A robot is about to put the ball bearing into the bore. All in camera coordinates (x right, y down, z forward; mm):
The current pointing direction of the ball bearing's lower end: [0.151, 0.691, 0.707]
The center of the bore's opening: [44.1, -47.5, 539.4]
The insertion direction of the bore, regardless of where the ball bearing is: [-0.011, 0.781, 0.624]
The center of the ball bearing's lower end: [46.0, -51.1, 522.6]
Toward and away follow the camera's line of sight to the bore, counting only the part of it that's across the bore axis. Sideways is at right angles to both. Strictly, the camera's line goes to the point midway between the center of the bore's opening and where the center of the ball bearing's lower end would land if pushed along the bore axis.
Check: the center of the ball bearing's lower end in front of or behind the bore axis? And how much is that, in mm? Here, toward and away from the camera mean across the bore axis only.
In front, 10.6 mm
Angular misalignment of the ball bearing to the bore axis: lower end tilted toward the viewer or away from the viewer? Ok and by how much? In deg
Away, 8°
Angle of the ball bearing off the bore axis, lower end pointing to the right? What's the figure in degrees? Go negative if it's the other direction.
9
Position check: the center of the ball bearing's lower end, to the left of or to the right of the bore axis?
Right
